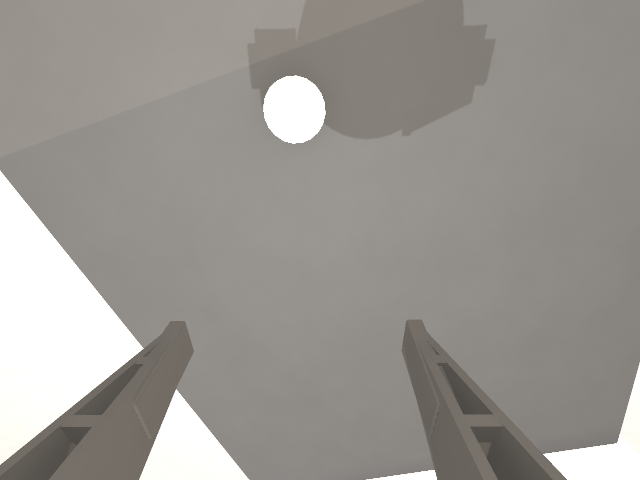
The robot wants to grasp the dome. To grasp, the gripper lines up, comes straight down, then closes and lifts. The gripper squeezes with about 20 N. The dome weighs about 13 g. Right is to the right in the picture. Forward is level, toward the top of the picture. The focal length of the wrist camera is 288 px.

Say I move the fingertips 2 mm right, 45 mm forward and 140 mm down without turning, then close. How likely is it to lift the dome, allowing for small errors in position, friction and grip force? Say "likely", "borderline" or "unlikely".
unlikely

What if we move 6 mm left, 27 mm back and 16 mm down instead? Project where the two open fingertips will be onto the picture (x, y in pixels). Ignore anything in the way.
(204, 353) and (374, 353)

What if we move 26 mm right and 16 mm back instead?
(266, 368) and (466, 367)

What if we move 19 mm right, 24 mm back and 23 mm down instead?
(262, 336) and (425, 336)

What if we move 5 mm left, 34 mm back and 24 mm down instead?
(213, 351) and (370, 350)

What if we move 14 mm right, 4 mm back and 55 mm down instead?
(260, 264) and (402, 263)

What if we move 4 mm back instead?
(192, 344) and (402, 343)

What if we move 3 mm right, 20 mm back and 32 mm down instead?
(231, 318) and (387, 317)

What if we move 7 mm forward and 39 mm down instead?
(221, 261) and (384, 260)
